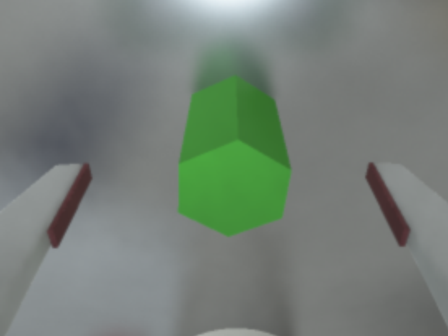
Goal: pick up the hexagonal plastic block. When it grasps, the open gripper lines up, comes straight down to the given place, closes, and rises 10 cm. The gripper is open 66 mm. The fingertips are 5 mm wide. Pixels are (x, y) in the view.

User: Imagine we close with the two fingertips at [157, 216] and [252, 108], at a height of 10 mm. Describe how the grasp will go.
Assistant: A finger hits the hexagonal plastic block on the way in.
